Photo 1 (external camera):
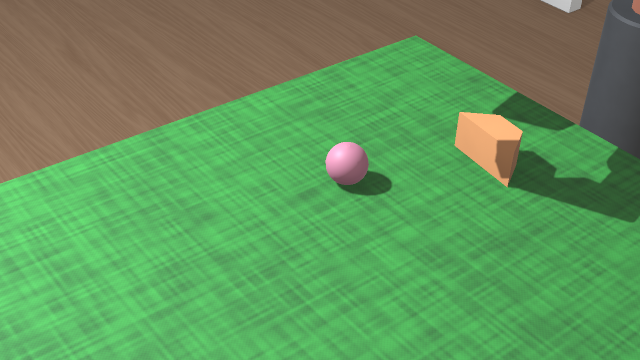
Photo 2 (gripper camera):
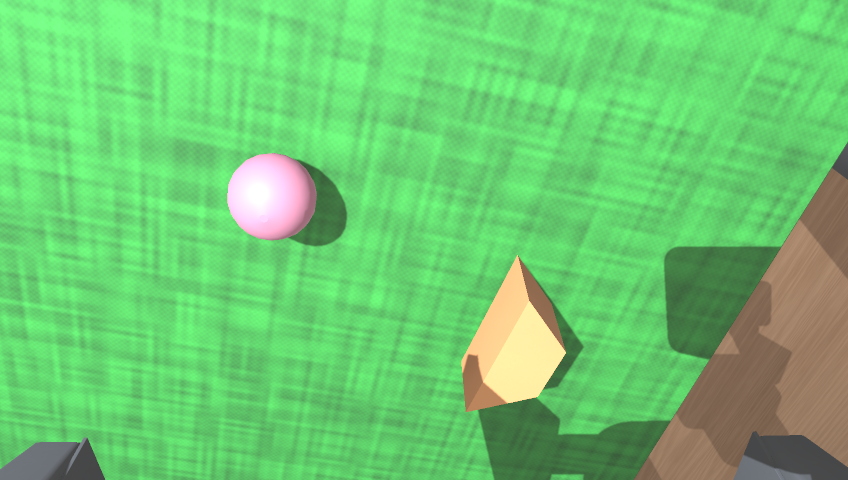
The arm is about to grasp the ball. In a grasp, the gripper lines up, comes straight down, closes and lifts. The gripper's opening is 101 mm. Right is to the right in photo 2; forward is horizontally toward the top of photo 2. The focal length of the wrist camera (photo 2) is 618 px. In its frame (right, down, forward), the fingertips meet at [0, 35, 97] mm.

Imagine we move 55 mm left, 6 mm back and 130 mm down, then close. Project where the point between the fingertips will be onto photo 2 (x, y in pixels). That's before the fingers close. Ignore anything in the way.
[258, 157]

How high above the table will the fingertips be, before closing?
31 mm

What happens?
The fingers miss it, and close on air.

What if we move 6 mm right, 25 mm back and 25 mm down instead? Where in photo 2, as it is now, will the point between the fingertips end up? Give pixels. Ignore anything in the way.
[447, 443]
